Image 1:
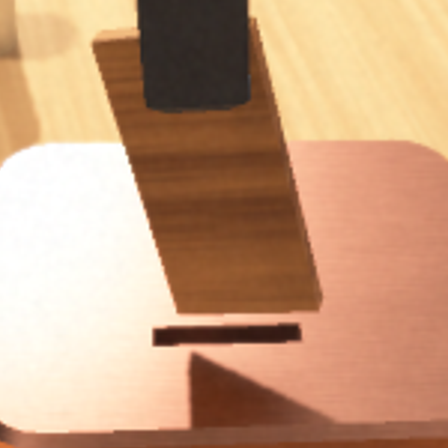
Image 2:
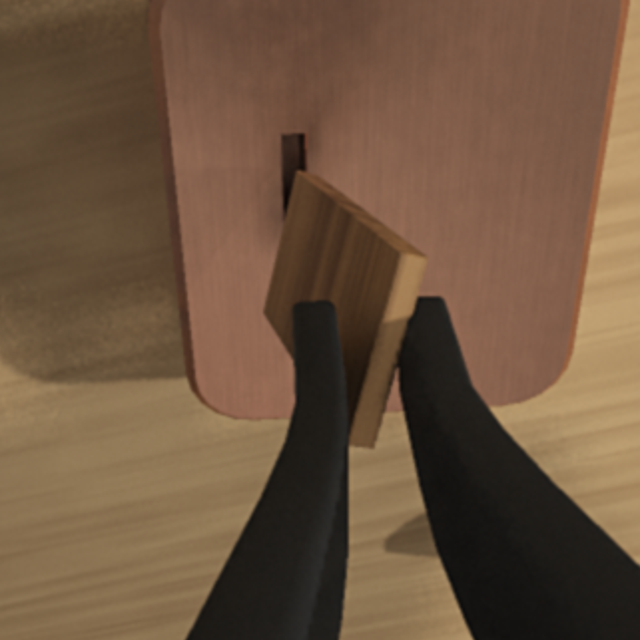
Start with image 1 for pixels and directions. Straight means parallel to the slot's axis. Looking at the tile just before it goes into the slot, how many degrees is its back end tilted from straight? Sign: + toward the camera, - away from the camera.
-8.4°

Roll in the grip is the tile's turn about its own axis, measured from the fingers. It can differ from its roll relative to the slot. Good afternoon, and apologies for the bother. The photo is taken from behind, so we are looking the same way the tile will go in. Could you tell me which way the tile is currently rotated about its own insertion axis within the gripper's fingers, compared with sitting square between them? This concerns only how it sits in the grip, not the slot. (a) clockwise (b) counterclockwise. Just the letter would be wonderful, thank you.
a

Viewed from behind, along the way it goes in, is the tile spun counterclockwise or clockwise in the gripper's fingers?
clockwise

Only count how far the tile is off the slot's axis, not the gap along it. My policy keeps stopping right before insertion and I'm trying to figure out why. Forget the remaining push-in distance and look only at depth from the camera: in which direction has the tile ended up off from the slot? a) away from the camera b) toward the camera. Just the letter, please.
b

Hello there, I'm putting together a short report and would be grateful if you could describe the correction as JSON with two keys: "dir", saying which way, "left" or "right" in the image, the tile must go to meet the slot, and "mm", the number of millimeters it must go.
{"dir": "left", "mm": 3.1}

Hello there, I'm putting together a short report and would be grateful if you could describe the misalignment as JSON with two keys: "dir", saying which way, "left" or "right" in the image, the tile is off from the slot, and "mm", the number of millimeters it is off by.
{"dir": "right", "mm": 3.1}

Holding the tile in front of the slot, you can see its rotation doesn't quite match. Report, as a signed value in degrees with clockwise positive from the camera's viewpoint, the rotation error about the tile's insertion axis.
+17.4 degrees

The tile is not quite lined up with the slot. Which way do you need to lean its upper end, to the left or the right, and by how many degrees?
To the right, 15.6°
